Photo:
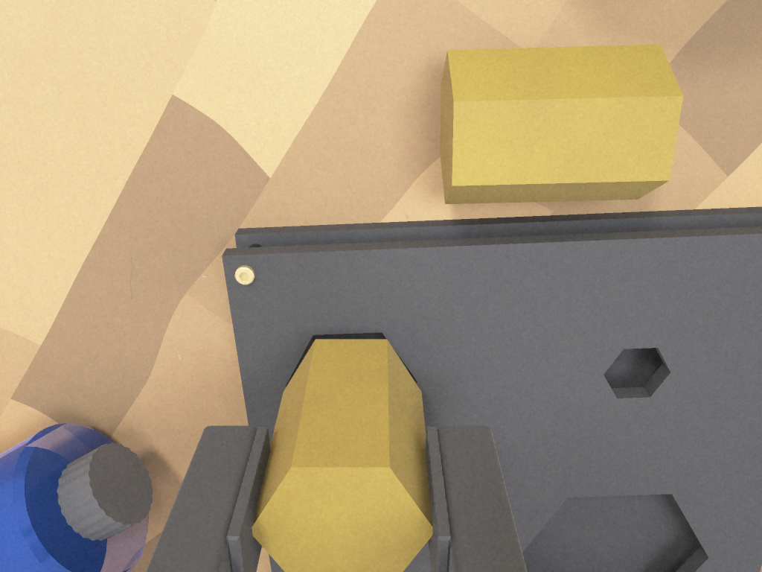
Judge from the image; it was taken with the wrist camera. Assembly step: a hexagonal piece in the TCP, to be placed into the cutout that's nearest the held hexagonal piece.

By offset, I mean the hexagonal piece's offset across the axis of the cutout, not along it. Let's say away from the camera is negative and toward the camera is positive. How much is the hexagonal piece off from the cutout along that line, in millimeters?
+2.8 mm
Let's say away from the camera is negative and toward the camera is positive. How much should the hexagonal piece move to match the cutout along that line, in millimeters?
-2.8 mm
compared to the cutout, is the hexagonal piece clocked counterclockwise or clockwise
clockwise
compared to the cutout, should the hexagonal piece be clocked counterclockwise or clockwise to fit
counterclockwise
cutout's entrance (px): (351, 384)
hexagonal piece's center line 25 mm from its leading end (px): (348, 450)
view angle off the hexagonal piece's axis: 34°
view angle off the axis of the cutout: 33°
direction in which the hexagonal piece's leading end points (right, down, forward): [0.00, -0.41, 0.91]
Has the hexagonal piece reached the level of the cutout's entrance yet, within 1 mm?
no
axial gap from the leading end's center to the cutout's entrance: 8.0 mm
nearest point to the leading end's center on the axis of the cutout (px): (350, 400)
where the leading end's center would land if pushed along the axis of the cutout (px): (353, 375)
